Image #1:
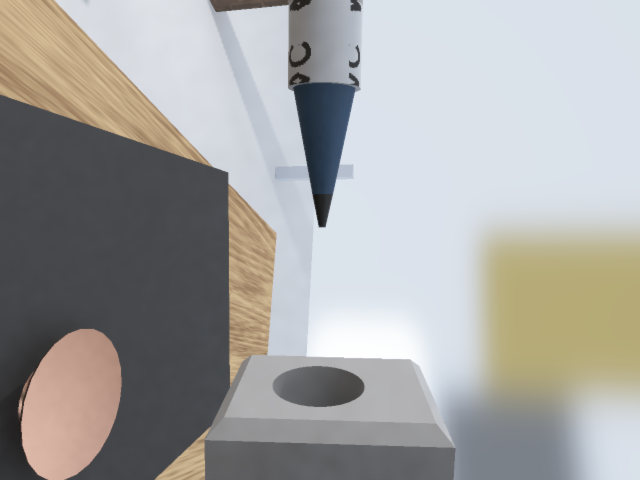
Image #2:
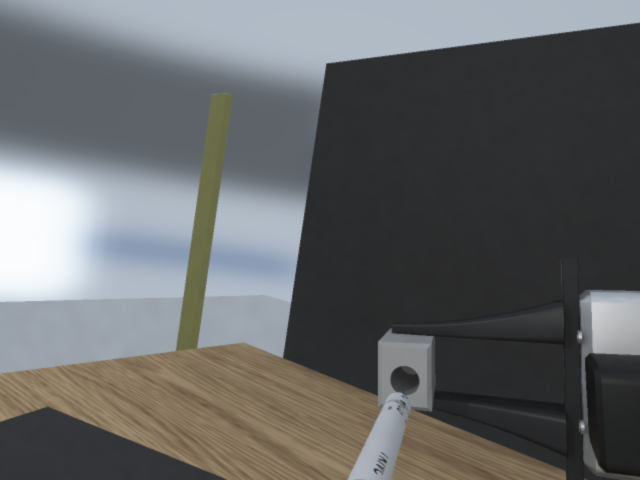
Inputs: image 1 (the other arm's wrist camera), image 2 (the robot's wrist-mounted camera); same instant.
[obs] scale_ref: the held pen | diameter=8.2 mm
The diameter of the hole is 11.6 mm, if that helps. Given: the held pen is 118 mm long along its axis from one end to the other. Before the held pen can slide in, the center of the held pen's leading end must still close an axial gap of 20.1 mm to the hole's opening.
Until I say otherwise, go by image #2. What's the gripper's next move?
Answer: It's lined up and straight, so guide it straight in.
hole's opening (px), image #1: (318, 384)
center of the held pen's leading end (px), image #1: (322, 227)
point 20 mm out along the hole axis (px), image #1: (321, 227)
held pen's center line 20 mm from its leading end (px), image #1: (324, 50)
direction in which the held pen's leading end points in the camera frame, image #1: [-0.02, 0.99, 0.14]
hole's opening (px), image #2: (404, 380)
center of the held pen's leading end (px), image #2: (402, 392)
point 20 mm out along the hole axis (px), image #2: (399, 393)
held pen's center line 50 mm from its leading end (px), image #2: (384, 441)
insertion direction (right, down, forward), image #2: [0.26, 0.06, 0.96]
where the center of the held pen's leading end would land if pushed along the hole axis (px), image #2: (407, 380)
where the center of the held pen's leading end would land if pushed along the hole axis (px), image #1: (319, 388)
